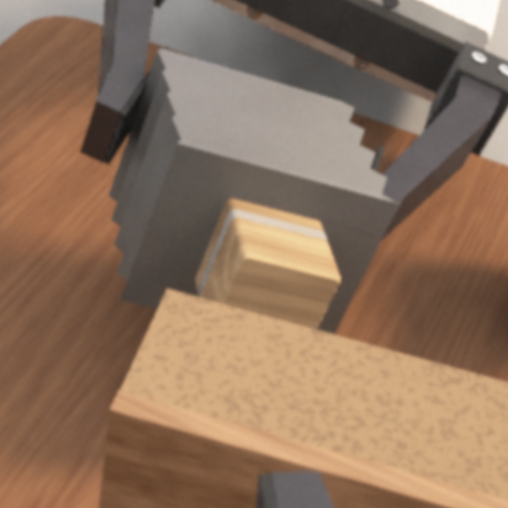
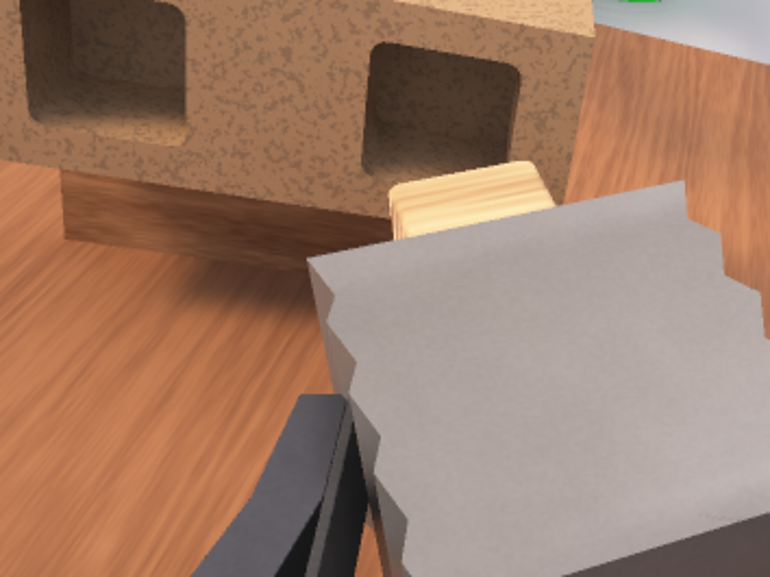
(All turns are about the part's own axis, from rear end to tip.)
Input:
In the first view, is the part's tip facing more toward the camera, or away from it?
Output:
Toward
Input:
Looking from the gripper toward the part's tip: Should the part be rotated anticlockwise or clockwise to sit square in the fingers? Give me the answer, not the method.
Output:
Anticlockwise
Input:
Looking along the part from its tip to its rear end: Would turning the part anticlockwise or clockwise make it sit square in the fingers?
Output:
Clockwise
